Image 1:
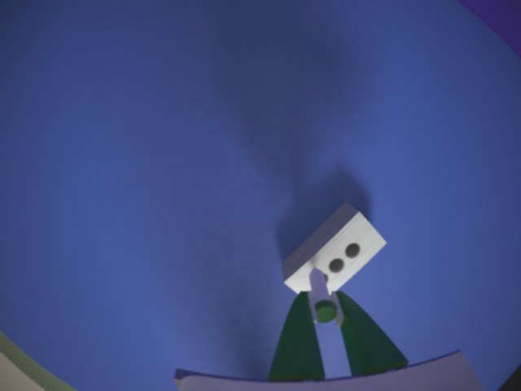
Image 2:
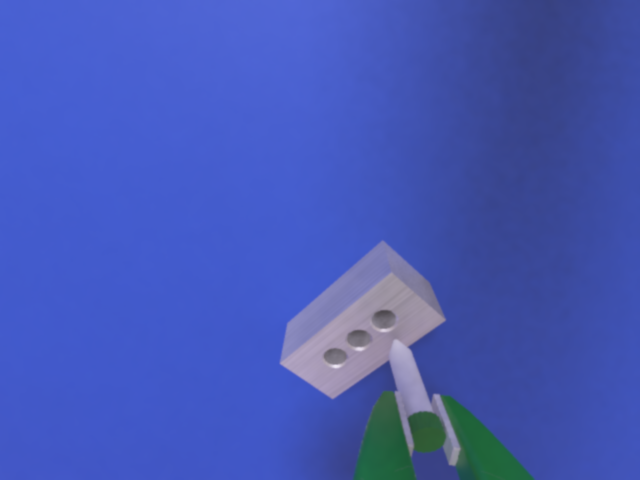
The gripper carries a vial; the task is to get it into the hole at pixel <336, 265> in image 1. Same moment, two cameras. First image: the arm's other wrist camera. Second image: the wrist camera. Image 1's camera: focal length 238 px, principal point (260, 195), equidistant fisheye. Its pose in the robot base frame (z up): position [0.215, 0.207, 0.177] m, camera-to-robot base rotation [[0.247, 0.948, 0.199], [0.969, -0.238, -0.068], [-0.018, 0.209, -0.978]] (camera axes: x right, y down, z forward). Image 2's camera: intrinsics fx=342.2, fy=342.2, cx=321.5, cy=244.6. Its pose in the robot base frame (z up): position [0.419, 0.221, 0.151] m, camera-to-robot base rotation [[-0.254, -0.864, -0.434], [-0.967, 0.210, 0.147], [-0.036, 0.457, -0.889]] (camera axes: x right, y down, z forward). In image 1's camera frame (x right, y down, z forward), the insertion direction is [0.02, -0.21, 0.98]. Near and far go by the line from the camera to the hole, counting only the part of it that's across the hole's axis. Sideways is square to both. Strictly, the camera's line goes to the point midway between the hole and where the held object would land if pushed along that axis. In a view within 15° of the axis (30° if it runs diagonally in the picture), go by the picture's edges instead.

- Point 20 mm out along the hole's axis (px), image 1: (344, 280)
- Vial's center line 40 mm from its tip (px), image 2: (420, 418)
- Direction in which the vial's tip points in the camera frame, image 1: [0.07, -0.25, 0.96]
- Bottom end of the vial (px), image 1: (314, 268)
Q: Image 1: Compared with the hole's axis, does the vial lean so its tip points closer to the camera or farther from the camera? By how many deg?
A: Closer, 0.9°
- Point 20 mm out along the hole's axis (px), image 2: (361, 374)
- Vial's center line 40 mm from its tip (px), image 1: (323, 305)
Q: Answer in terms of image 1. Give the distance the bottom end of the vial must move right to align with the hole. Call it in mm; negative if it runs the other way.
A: 15
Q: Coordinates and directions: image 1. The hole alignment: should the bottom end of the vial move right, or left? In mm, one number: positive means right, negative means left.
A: 15
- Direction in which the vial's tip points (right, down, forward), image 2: [-0.02, -0.41, 0.91]
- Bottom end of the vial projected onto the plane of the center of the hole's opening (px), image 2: (395, 339)
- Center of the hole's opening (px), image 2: (358, 340)
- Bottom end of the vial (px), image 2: (395, 341)
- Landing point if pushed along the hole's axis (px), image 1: (314, 267)
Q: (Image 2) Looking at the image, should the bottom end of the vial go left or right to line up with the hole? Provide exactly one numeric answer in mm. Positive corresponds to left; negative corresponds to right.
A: 17
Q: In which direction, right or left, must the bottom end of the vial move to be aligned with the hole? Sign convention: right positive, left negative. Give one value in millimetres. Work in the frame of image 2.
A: -17
